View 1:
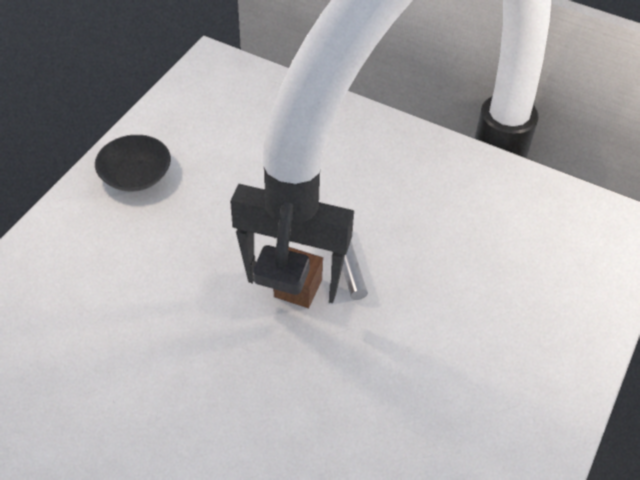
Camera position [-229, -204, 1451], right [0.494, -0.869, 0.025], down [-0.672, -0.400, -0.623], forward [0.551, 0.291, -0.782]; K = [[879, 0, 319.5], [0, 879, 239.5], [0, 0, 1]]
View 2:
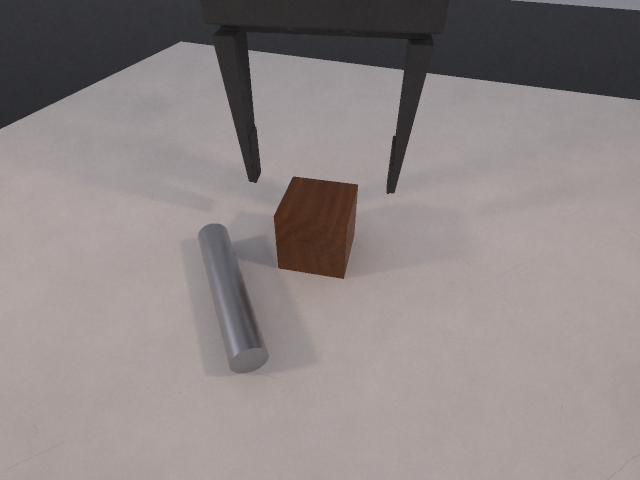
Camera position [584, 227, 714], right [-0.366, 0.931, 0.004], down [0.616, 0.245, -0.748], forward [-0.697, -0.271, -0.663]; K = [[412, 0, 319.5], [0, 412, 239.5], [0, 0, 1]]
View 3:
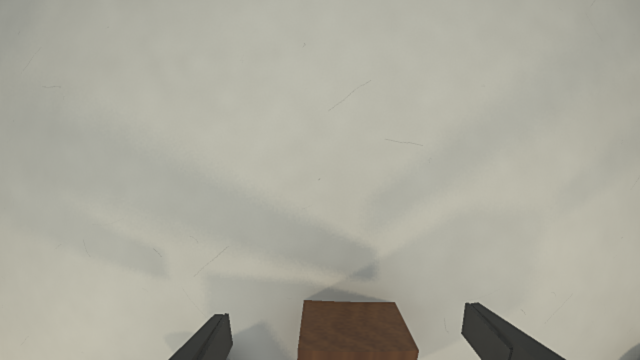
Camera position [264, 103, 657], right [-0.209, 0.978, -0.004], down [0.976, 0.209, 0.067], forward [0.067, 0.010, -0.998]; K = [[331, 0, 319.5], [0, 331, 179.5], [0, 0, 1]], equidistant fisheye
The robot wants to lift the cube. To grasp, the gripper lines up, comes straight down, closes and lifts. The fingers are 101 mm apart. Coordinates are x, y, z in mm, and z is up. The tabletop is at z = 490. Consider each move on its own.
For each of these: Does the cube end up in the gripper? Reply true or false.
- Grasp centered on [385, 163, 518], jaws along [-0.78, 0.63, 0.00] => false
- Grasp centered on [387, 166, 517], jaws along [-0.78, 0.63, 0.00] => false
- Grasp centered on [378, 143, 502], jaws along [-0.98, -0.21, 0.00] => true
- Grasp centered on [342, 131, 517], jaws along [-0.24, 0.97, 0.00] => true
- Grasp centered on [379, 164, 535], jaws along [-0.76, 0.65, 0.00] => false
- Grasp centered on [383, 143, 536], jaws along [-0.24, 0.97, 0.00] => true
